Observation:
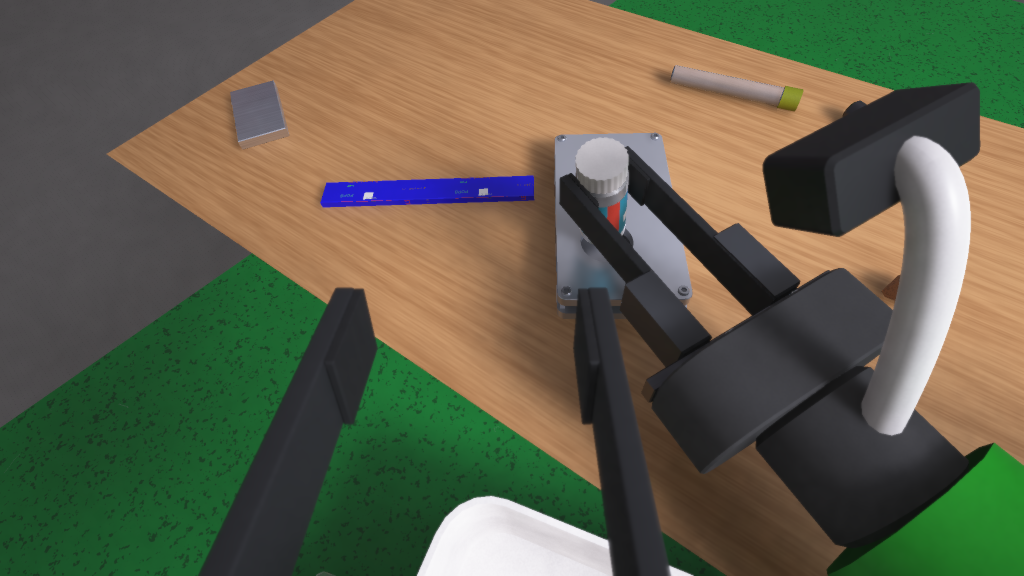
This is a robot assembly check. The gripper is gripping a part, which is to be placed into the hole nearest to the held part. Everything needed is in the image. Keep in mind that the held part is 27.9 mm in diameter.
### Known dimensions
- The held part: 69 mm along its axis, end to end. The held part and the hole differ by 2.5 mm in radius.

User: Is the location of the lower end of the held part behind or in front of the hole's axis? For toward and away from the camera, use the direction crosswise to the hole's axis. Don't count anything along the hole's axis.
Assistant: Behind

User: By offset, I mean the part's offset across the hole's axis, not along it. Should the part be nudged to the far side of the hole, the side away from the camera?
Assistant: No

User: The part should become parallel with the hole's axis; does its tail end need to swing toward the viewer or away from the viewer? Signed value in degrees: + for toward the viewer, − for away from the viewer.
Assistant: -11.4

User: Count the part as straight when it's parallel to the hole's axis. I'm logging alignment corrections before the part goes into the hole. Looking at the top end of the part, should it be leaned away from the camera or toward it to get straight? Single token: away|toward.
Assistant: away

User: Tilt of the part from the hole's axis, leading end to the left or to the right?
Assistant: Right

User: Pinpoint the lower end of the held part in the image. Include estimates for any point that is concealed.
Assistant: [602, 227]

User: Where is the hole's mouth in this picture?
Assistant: [606, 241]

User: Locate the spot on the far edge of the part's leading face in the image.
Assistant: [604, 211]

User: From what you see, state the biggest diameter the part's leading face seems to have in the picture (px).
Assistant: 39

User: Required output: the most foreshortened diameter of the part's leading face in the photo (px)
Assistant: 33

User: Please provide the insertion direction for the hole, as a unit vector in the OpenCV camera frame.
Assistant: [0.04, 0.56, 0.83]

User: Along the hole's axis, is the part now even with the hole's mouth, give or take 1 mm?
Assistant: No

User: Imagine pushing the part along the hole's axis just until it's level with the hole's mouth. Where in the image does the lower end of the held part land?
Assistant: [601, 235]

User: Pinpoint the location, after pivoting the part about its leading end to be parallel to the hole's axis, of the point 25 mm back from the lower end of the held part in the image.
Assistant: [605, 199]

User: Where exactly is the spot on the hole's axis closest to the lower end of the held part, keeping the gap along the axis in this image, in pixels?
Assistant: [608, 233]
